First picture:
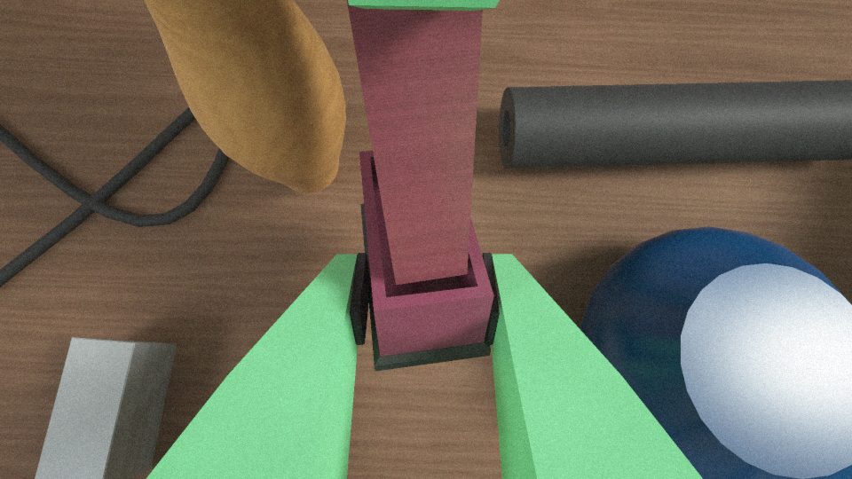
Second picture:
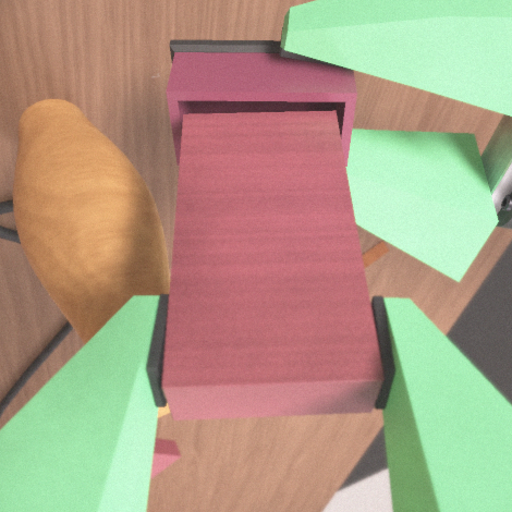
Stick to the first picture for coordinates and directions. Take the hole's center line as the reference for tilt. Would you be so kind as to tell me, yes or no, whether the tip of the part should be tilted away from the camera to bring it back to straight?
No

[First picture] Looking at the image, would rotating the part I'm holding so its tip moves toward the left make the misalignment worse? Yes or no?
No

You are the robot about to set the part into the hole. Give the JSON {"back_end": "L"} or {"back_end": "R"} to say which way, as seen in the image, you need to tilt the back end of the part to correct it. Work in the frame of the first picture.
{"back_end": "R"}

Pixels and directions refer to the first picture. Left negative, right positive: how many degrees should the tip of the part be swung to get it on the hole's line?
-3°
